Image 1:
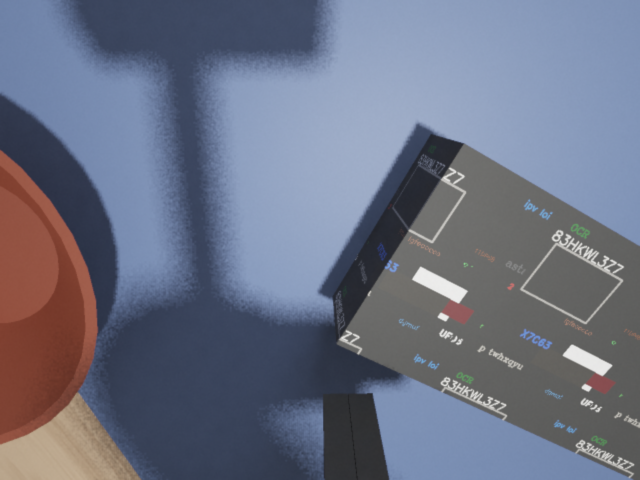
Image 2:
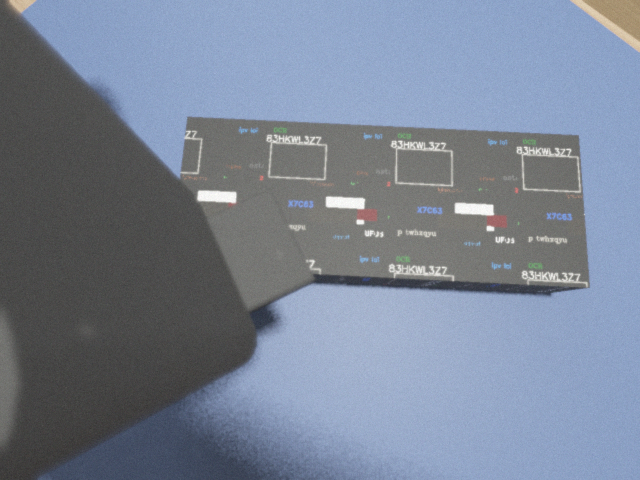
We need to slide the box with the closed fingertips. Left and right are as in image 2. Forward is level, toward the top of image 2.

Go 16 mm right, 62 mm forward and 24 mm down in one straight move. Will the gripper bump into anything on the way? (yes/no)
yes
